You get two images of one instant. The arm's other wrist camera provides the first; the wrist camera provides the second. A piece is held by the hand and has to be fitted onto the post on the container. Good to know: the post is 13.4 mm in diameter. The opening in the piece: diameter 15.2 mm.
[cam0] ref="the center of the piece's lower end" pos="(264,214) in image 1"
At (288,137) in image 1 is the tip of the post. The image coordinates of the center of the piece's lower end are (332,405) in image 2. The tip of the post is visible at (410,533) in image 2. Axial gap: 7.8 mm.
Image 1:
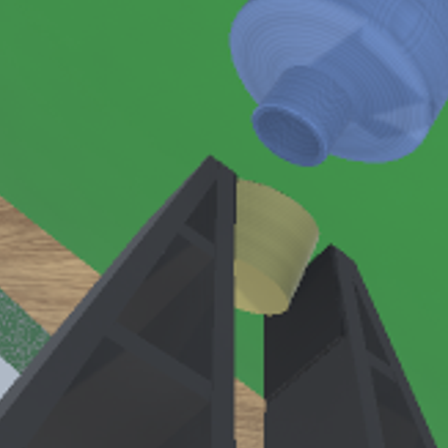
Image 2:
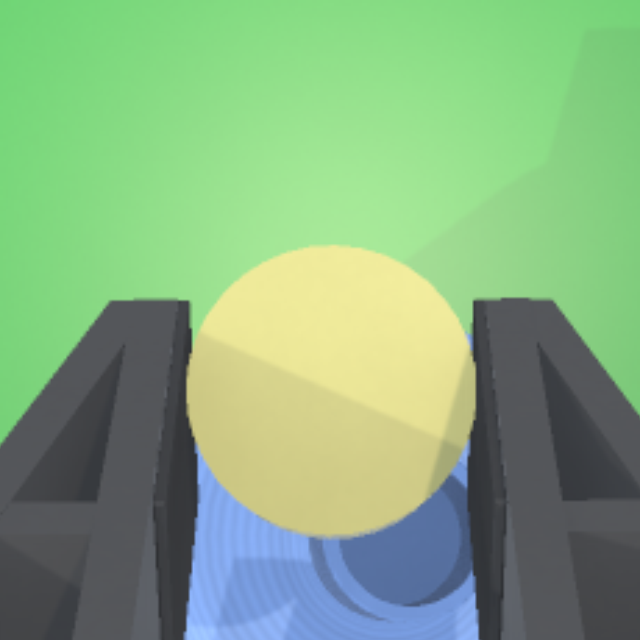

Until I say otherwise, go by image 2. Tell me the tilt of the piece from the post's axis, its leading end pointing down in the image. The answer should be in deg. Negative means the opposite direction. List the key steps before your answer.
Leading end at (332,405)
10 mm back along its center line: (331,393)
If it were straight, that would be at (351,392)
The difference has a component of 0.9 px down in the image
At about 14.81 px/mm, that's 0.9 / 14.81 = 0.1 mm
Its tail end leans asin(0.1 / 10) = 1° that way, so its leading end points up in the image
=> -1
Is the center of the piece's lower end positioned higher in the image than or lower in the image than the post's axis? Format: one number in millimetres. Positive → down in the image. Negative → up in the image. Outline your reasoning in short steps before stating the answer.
Leading end at (332,405), post at (410,533)
Gap along the axis ≈ 7.8 mm
Pushed straight on, it lands at (319,414)
Its miss has a component of 118.0 px up in the image
Scale that way ≈ 13.29 px/mm
Offset = 118.0 / 13.29 = 8.9 mm
=> -8.9
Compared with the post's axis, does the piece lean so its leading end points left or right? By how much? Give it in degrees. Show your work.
Leading end at (332,405)
10 mm back along its center line: (331,393)
If it were straight, that would be at (351,392)
The difference has a component of 19.5 px left
At about 14.74 px/mm, that's 19.5 / 14.74 = 1.3 mm
Its tail end leans asin(1.3 / 10) = 7° that way, so its leading end points right
=> right, 7°
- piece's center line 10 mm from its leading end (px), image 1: (239,265)
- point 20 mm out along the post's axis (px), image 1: (221,232)
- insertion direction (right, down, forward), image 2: [-0.14, 0.13, 0.98]
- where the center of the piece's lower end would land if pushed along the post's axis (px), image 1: (287,179)
